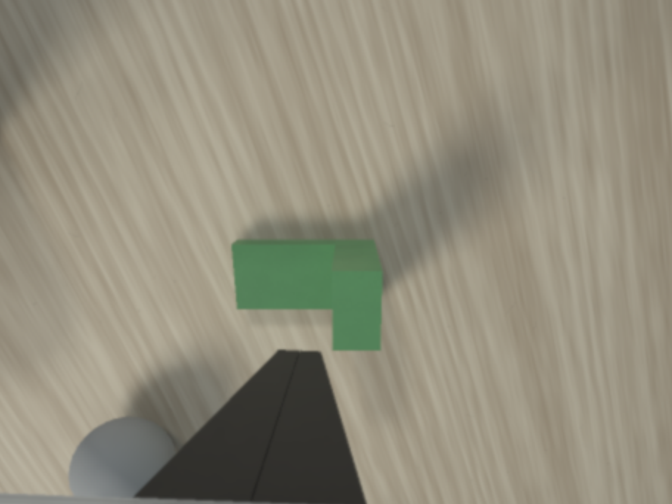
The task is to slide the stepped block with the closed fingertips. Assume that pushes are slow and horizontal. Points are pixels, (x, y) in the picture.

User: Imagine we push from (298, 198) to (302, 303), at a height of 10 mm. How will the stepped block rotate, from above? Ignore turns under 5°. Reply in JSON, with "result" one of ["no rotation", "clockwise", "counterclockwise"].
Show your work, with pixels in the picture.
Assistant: In the picture, it goes mostly down.
The center of mass is at (330, 283). Projected to the push's height, it's at (331, 276).
The push's line passes left of the center of mass.
Pushing down, left of the center of mass, turns it counterclockwise.
Answer: {"result": "counterclockwise"}
